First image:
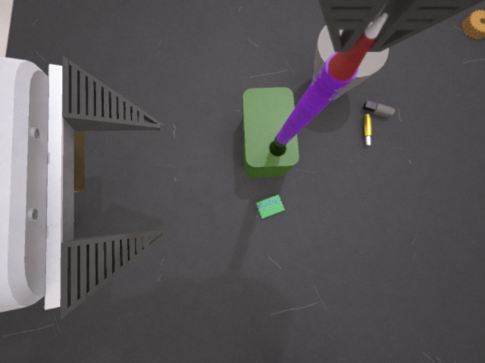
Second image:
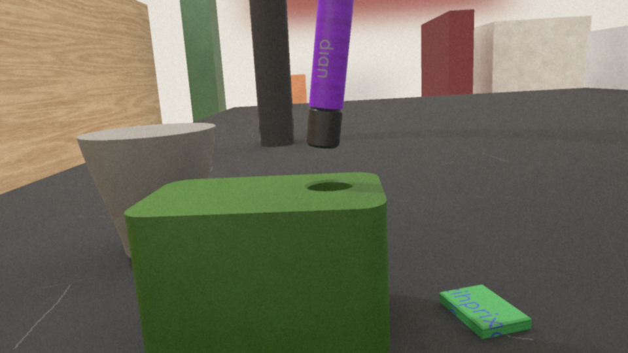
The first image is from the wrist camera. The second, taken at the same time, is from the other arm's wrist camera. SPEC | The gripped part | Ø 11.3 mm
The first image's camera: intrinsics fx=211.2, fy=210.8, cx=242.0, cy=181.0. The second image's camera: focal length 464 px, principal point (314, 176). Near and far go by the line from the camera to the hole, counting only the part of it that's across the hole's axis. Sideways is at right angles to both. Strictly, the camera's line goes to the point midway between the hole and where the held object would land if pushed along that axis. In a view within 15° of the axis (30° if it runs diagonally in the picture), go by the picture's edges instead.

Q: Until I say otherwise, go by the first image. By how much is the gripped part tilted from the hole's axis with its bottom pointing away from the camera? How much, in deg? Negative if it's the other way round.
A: 7
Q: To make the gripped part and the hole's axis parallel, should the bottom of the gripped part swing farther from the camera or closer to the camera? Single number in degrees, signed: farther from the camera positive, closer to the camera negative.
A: -7
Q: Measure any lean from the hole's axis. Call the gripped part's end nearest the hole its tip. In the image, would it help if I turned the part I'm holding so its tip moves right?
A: Yes
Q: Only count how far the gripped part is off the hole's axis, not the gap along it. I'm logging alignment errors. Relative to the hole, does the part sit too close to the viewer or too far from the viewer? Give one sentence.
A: It sits too far from the viewer.
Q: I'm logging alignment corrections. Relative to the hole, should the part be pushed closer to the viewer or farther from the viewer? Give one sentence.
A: It should be pushed closer to the viewer.
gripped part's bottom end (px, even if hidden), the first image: (280, 140)
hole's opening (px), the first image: (277, 147)
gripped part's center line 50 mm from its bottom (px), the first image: (296, 122)
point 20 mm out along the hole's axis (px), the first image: (281, 139)
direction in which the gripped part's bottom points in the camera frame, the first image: [-0.01, 0.04, 1.00]
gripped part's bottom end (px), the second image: (322, 146)
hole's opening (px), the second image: (329, 185)
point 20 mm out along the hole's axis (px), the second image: (326, 126)
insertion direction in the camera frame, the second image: [0.06, 0.97, 0.22]
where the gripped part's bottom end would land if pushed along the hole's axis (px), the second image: (324, 184)
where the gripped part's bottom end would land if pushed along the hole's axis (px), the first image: (278, 146)
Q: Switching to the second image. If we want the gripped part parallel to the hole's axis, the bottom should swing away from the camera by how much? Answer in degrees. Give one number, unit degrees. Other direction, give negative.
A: 0
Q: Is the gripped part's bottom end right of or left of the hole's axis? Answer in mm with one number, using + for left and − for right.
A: 1.8
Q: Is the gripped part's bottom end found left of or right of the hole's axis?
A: left
